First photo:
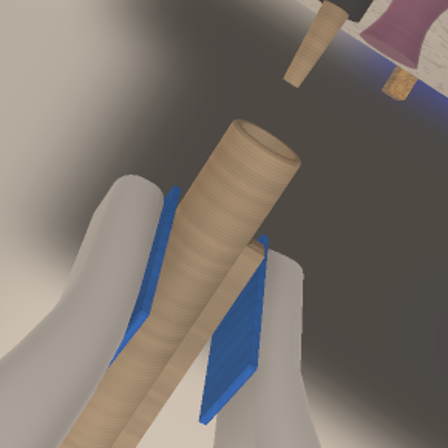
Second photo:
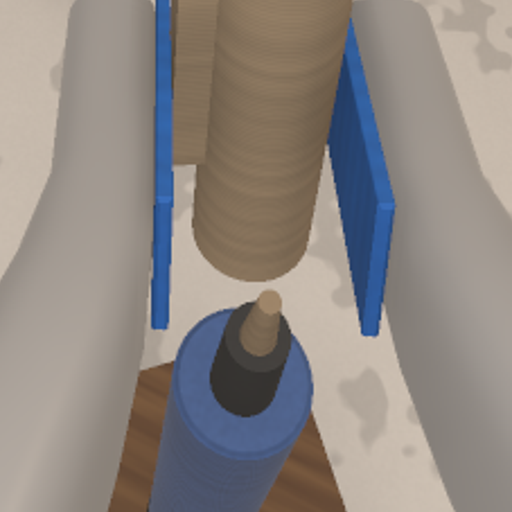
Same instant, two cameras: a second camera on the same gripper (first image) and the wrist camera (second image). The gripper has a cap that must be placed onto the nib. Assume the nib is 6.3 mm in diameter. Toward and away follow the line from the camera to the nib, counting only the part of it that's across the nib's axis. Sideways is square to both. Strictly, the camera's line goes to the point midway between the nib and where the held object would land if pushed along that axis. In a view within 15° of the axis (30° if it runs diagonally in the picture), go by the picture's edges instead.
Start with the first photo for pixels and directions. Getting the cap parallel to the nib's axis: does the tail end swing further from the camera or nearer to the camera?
Nearer

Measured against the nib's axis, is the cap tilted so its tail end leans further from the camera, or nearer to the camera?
Further

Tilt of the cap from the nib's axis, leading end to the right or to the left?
Right

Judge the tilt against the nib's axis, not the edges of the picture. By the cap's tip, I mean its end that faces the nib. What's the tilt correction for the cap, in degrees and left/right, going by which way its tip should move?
2° left

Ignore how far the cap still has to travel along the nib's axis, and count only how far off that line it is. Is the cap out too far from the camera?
Yes

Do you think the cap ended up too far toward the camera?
No
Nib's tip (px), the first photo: (290, 83)
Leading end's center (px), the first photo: (268, 140)
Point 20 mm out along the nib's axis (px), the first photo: (191, 244)
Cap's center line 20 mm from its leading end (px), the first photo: (174, 283)
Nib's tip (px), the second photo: (270, 301)
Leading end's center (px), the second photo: (250, 228)
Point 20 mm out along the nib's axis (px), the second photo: (301, 208)
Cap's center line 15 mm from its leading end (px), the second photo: (265, 110)
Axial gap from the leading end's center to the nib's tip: 0.006 m
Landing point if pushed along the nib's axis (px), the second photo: (242, 257)
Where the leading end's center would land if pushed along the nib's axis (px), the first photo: (299, 90)

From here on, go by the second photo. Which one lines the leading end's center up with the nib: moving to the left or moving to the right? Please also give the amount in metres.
Right, 0.003 m

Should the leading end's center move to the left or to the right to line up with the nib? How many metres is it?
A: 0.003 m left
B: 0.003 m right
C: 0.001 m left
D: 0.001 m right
B

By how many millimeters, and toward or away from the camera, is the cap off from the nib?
3 mm away from the camera.

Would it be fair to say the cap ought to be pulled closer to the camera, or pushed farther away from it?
pulled
